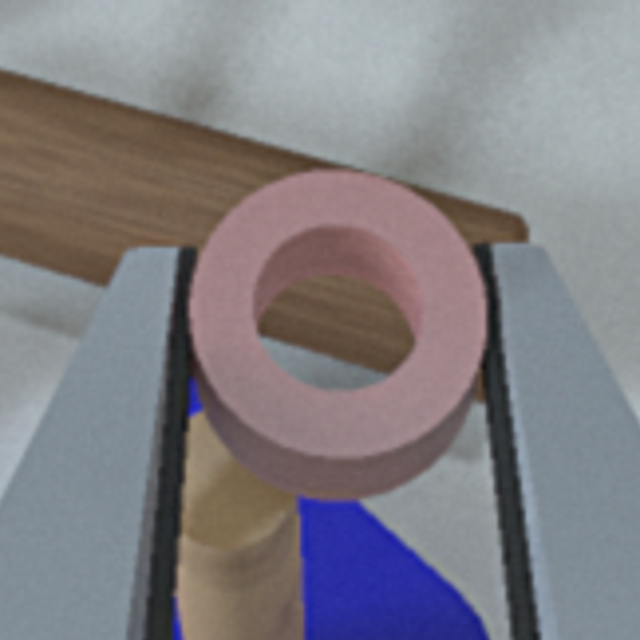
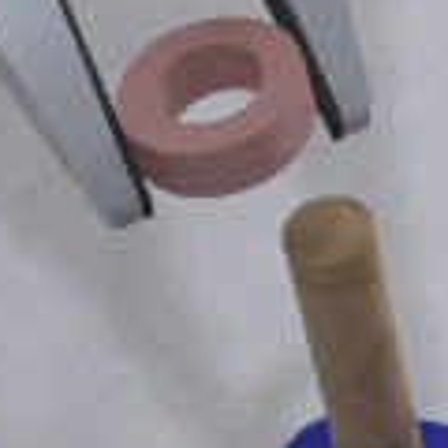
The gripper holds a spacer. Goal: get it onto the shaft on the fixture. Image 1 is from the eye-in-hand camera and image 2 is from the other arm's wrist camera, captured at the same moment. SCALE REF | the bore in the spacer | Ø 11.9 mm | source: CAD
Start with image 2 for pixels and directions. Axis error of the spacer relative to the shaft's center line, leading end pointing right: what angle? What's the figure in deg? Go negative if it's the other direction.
2
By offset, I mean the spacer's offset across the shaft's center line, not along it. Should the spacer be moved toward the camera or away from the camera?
away from the camera
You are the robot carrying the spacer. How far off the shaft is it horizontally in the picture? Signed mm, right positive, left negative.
-8.4 mm
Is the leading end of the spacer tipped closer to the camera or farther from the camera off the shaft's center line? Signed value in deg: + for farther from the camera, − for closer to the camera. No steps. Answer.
1
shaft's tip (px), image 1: (228, 474)
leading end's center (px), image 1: (334, 353)
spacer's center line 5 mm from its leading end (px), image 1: (337, 319)
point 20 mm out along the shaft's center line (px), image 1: (216, 357)
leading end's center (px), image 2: (224, 128)
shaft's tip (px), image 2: (327, 230)
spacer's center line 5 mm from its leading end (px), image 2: (213, 96)
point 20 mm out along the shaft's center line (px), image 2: (298, 106)
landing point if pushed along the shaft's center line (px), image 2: (259, 258)
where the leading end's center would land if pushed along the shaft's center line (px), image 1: (336, 475)
